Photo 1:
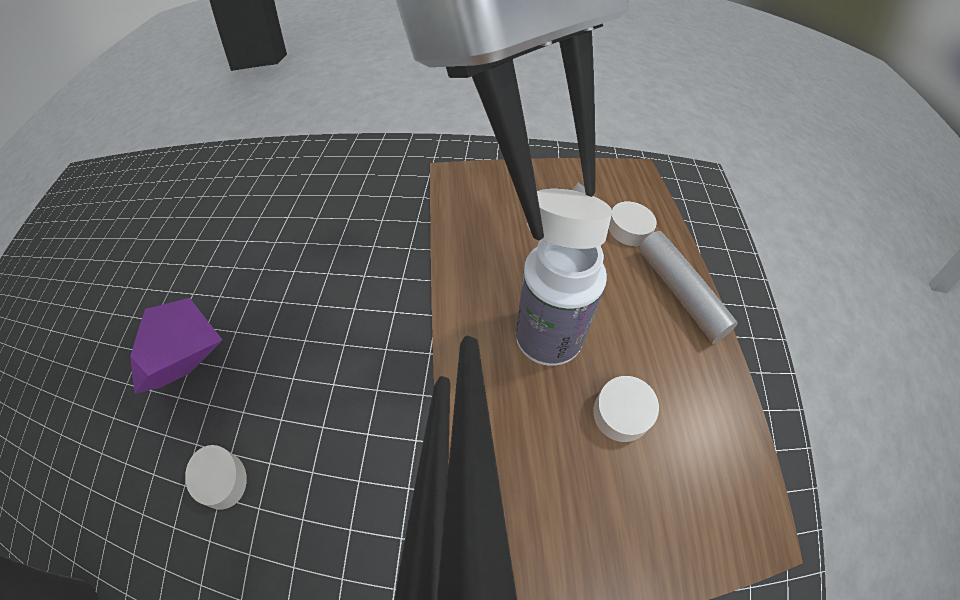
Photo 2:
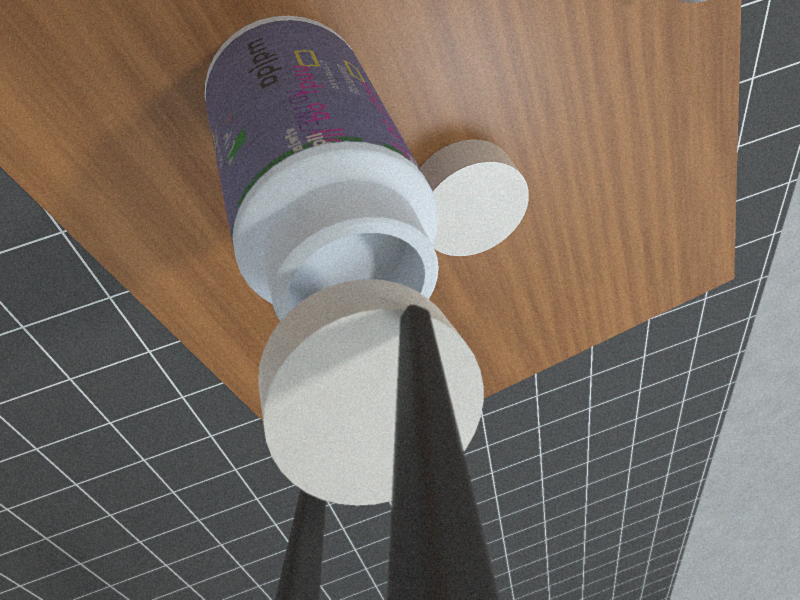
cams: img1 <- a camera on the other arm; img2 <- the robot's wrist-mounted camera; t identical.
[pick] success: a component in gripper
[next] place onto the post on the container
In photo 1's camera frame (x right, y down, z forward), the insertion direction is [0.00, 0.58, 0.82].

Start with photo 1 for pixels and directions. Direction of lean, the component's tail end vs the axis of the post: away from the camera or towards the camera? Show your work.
If it were straight, the component would be seen about 46° from end-on
It's seen about 67° from end-on
Its tail end leans 67 - 46 = 21° away from the camera, so its leading end points towards the camera
=> Away
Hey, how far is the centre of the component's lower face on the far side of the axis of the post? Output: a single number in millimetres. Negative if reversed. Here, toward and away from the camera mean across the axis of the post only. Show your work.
Photo 1: leading end at (566, 230), post at (570, 250)
Photo 2: leading end at (361, 373), post at (358, 289)
Let g be the gap along the axis, d the offset away from photo 1's camera, and s the offset to the right in photo 1
s ≈ -5.2 mm
In photo 1 it looks 11.3 mm out along the axis: 0.68 g + 0.73 d + 0.01 s = 11.3
In photo 2 it looks 18.8 mm out along the axis: 0.7 g - 0.69 d + 0.16 s = 18.8
Solving: g = 22.6 mm, d = -5.5 mm
=> -5.5
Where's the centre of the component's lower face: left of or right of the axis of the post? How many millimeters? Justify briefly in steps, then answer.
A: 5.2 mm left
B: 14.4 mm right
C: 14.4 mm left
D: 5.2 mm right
Leading end at (566, 230), post at (570, 250)
Gap along the axis ≈ 22.5 mm
Pushed straight on, it lands at (561, 255)
Its miss has a component of 8.1 px left
Scale that way ≈ 1.57 px/mm
Offset = 8.1 / 1.57 = 5.2 mm
=> A
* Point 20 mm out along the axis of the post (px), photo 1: (576, 229)
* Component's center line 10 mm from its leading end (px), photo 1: (569, 215)
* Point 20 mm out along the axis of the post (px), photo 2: (379, 345)
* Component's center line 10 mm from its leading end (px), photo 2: (370, 395)
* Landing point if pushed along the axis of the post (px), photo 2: (339, 308)
